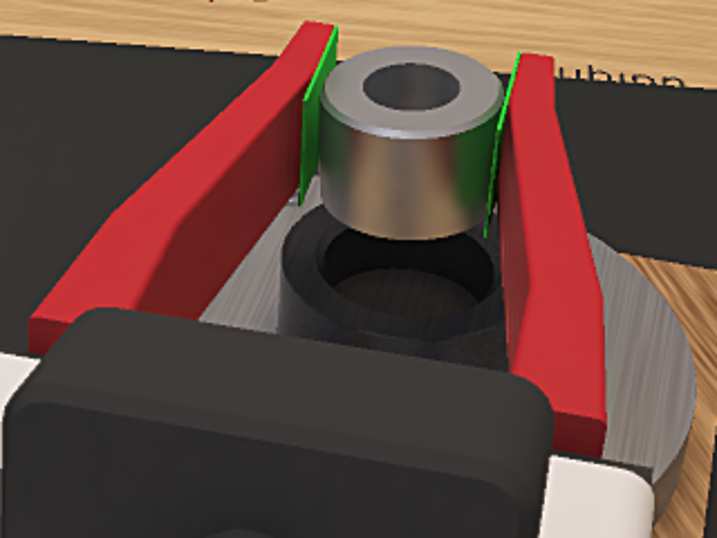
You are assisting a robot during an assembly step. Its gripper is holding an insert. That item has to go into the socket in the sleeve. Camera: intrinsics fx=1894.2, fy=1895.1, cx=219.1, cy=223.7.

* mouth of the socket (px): (409, 259)
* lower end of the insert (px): (409, 190)
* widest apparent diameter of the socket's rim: 172 px
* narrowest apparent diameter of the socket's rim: 101 px
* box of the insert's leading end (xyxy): [320, 144, 498, 239]
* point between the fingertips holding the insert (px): (422, 91)
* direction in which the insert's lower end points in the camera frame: [0.04, 0.83, 0.55]
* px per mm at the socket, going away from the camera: 3.1
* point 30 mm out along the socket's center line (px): (422, 126)
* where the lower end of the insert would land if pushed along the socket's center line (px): (400, 284)
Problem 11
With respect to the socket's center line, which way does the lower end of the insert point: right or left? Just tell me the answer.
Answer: right
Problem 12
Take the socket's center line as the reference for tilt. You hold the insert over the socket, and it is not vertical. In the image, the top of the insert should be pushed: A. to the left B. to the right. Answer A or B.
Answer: B
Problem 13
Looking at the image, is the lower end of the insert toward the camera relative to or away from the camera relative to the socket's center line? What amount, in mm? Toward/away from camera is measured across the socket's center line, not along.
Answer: toward, 8 mm
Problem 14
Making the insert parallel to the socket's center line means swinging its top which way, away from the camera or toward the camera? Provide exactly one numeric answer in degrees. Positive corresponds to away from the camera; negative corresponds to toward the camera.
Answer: -1
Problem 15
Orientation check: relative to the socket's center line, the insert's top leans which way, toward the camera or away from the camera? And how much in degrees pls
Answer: away, 1°
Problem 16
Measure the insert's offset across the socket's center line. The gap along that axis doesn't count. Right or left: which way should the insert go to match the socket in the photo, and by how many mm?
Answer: Right, 1 mm
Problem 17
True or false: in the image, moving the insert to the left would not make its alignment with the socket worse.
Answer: False
